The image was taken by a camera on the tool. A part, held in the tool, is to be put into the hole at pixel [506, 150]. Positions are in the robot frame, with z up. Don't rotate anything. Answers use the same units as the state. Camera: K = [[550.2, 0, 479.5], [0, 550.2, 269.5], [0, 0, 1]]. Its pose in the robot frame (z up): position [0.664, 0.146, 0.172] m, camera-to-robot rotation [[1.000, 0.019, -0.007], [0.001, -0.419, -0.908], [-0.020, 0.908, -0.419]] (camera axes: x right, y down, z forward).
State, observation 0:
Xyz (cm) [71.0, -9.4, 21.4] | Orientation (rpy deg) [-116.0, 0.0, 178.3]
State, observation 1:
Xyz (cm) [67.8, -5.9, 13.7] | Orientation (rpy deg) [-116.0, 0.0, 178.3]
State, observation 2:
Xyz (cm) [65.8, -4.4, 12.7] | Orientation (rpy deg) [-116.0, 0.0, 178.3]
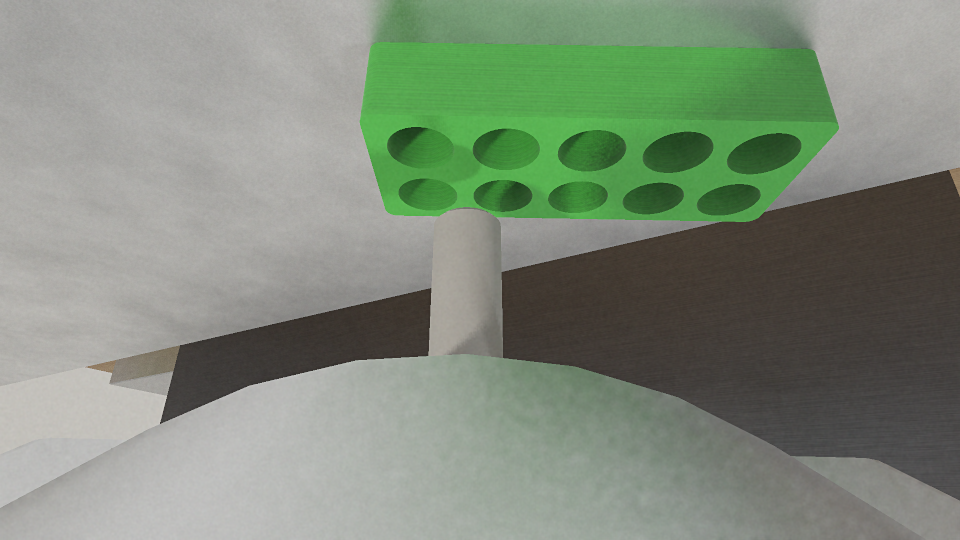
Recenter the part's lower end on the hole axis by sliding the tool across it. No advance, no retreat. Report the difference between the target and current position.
[1.5, 0.7, 0.0]
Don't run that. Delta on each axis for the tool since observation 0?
[-5.2, 5.0, -8.7]
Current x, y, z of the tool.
[65.8, -4.4, 12.7]
